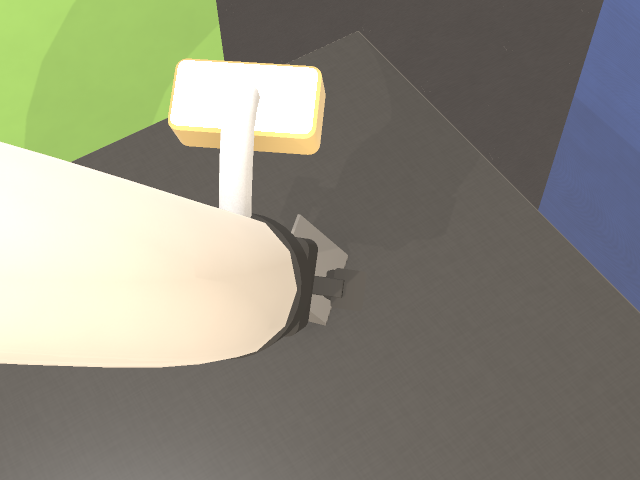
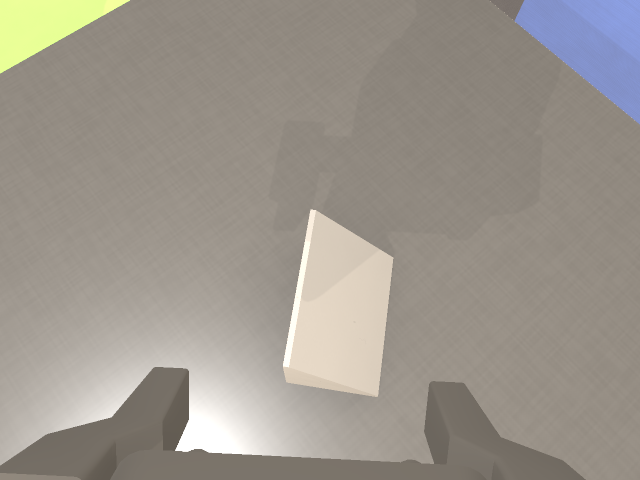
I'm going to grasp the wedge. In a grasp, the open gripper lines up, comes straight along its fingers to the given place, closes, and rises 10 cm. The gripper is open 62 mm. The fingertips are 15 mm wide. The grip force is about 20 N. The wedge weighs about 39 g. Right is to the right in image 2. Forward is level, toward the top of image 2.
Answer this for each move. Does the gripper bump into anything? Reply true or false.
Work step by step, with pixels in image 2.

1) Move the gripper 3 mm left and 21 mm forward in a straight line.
Path of the gripper's tip: (307, 402) to (298, 322)
Height above the table: 71 mm to 71 mm
Nothing is in the way.
Answer: false
